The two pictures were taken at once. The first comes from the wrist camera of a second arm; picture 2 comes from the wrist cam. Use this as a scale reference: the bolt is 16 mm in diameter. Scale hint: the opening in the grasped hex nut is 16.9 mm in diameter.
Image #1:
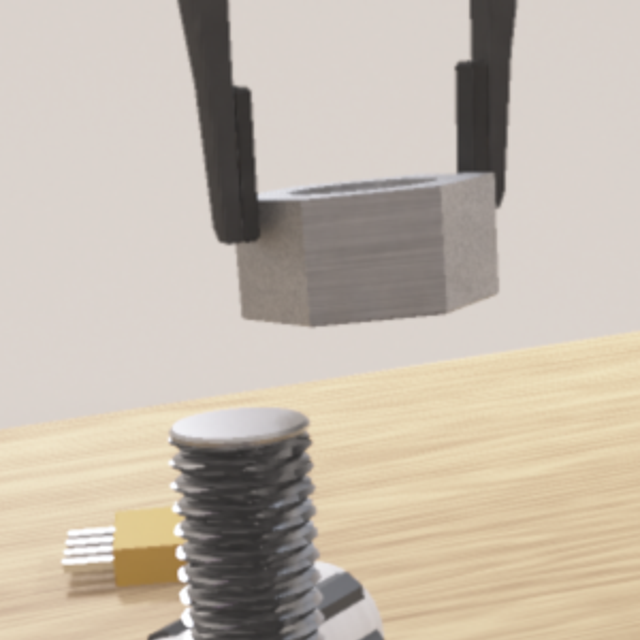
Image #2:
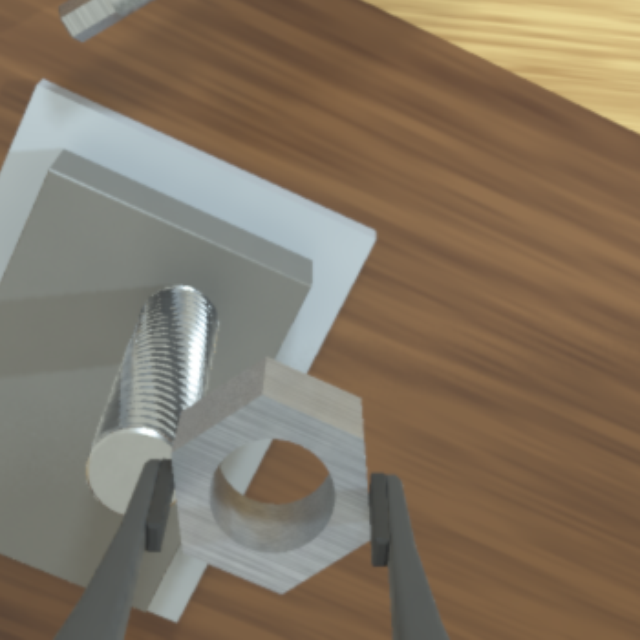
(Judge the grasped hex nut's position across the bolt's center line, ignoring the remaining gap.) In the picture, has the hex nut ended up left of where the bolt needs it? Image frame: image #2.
No
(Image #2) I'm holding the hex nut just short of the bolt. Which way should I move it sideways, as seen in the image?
Left.
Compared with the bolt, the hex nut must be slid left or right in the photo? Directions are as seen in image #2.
Left
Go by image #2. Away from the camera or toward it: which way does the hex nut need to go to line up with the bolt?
away
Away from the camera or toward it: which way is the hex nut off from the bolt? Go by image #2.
toward
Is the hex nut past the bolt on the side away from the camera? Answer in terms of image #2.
No
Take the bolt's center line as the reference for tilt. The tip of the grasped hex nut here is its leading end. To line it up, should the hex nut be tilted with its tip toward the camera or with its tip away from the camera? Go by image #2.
Tilt it 2° with its tip toward the camera.
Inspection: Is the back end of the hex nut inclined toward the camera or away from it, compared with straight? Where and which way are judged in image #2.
The back end is inclined 2° toward the camera.
